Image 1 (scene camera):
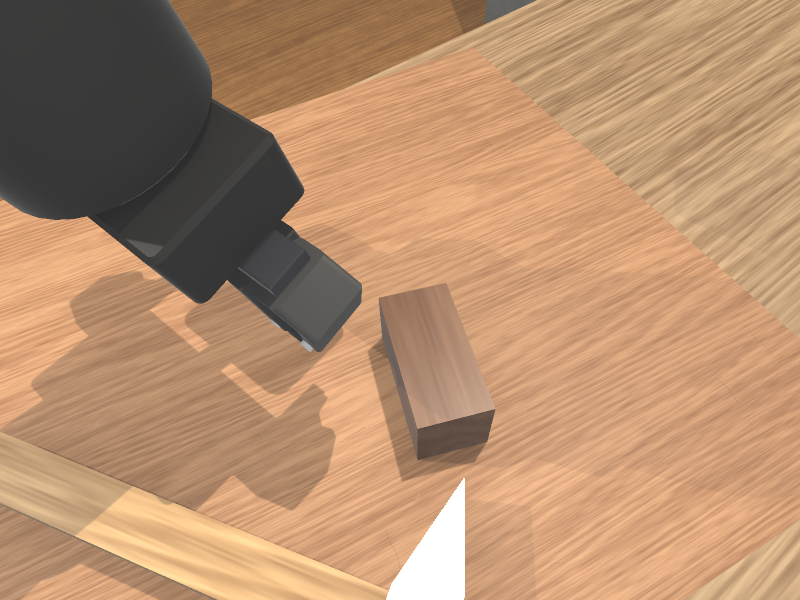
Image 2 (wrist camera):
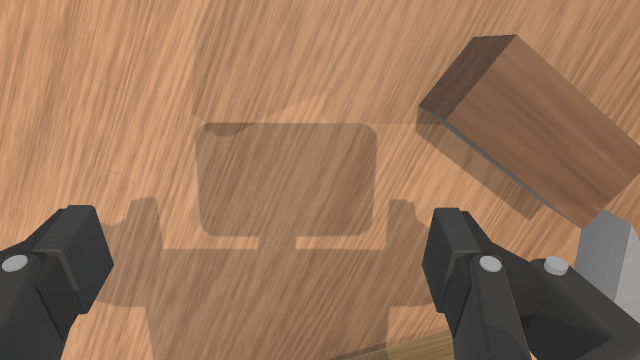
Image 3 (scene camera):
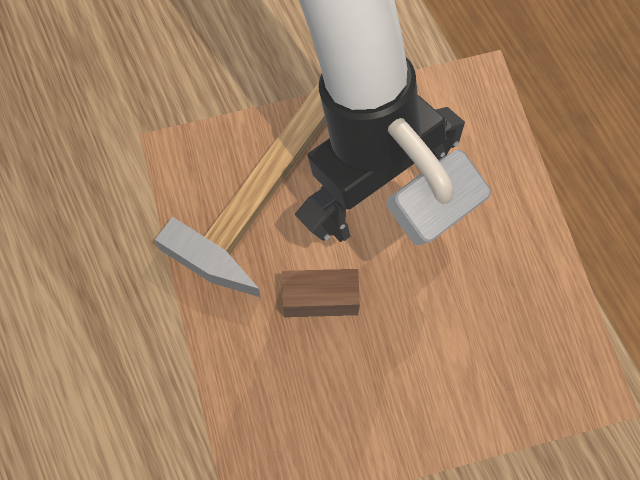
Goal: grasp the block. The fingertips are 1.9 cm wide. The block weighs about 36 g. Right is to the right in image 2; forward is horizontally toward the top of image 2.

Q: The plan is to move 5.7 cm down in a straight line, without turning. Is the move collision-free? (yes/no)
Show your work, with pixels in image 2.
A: Path of the gripper's tip: [268, 237] to [280, 176]
Height above the table: 4.9 cm to -0.8 cm
After 4.7 cm, a finger hits the table at [393, 206].
Answer: no
